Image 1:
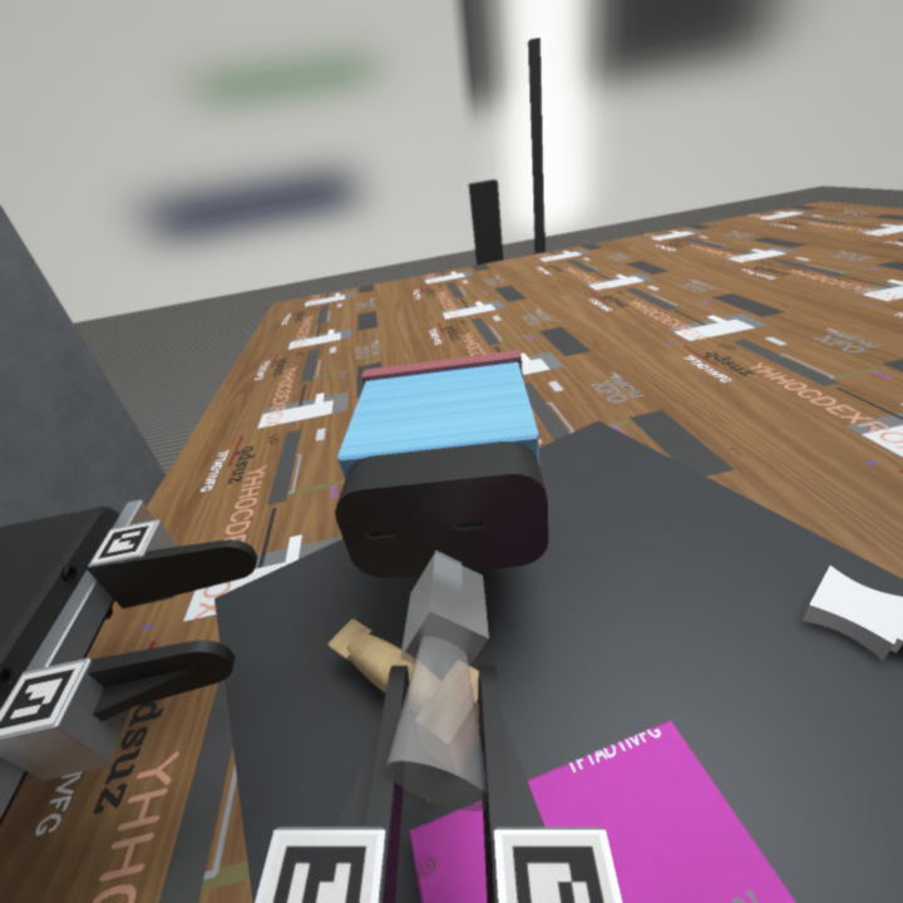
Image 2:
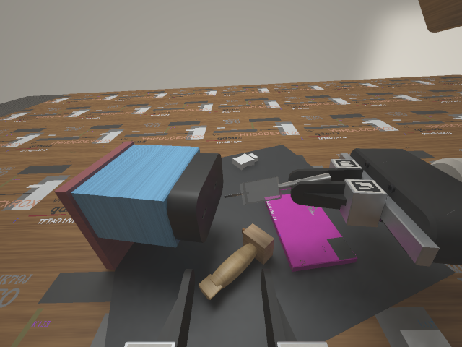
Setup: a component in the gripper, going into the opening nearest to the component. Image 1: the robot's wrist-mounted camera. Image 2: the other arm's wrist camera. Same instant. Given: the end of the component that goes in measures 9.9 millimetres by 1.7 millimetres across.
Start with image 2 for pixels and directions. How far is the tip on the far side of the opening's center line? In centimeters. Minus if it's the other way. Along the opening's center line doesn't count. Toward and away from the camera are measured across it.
-0.4

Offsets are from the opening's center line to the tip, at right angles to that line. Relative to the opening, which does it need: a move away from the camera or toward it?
away

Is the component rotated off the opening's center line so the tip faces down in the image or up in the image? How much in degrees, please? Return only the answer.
Down, 14 degrees

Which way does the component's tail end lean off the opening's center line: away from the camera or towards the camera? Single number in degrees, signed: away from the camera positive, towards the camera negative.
-9

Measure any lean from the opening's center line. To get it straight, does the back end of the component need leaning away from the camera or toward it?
Away from the camera

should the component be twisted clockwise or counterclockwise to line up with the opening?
counterclockwise

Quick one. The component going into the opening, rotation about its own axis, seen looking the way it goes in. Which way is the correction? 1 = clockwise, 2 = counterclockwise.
2
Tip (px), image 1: (447, 558)
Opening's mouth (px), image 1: (468, 526)
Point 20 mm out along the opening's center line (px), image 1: (470, 571)
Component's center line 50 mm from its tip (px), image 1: (443, 675)
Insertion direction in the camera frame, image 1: [0.01, -0.56, 0.83]
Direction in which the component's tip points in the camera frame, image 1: [0.01, -0.30, 0.95]
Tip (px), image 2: (226, 196)
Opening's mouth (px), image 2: (215, 186)
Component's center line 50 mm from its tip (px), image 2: (291, 185)
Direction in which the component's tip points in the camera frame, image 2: [-0.94, 0.20, 0.29]
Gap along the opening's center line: 1.0 cm
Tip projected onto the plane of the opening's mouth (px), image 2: (213, 195)
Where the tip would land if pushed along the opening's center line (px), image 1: (447, 536)

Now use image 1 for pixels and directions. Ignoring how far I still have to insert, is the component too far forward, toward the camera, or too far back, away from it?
It's too far back.
